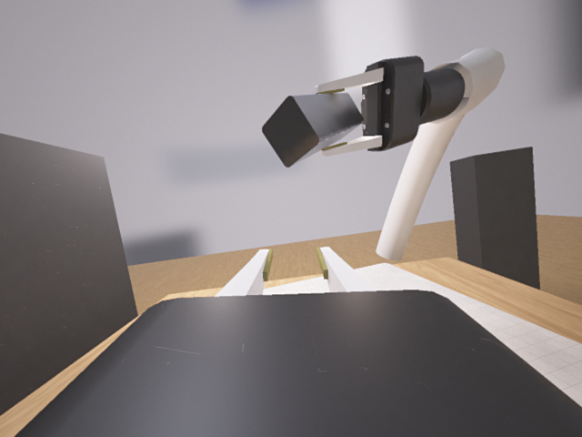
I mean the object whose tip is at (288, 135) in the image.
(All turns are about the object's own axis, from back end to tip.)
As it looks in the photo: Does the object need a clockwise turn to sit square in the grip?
yes
